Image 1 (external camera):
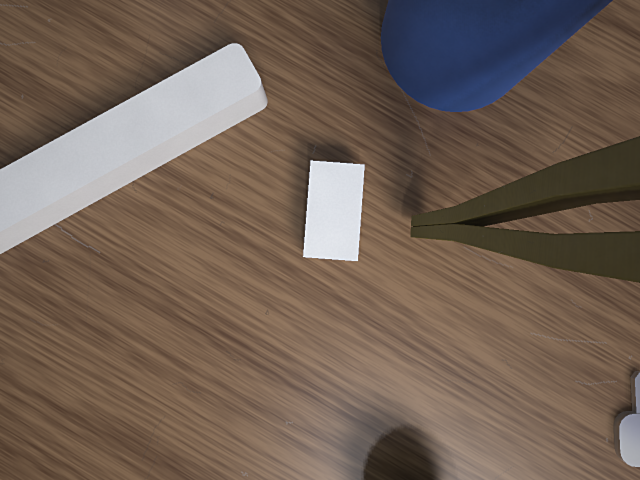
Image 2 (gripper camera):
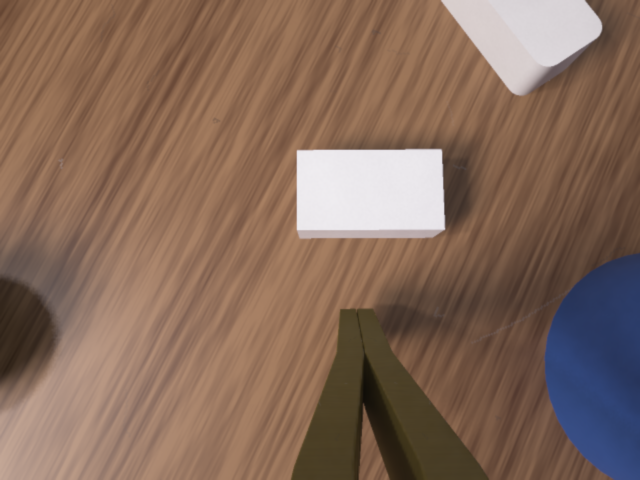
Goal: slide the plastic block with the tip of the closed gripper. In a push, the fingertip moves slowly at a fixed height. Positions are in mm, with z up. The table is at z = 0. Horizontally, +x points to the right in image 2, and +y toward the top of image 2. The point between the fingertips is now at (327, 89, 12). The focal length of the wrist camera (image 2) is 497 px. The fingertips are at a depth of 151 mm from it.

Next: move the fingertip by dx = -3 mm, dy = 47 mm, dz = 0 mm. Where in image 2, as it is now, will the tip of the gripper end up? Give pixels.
(344, 183)

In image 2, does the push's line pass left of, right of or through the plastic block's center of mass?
Left of it

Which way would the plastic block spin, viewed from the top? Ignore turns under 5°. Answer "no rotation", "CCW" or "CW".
CW

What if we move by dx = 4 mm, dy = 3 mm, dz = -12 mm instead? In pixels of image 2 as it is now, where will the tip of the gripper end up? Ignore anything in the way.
(365, 321)

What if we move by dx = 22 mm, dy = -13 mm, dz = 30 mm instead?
(455, 393)

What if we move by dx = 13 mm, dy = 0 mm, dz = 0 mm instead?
(400, 333)
